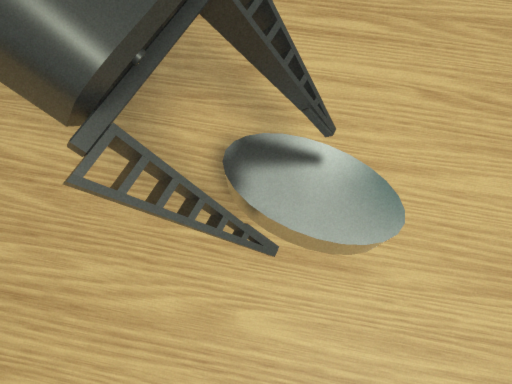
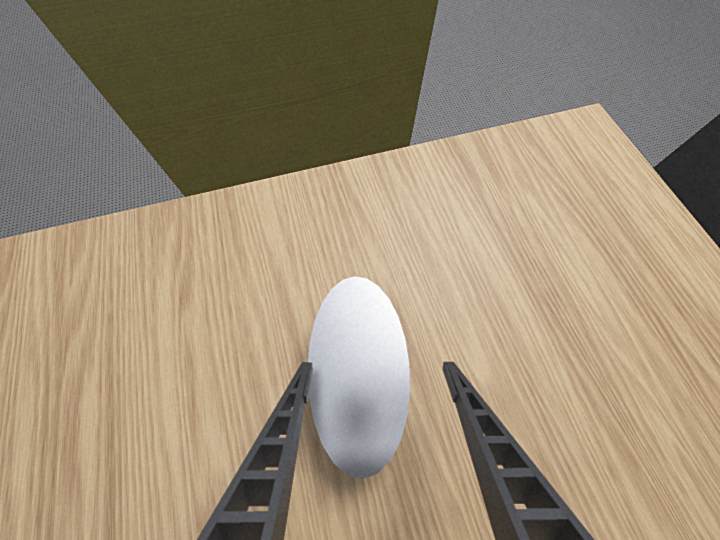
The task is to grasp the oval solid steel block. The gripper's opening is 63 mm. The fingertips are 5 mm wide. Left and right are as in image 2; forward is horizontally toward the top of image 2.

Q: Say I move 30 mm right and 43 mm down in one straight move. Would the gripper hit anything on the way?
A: Yes
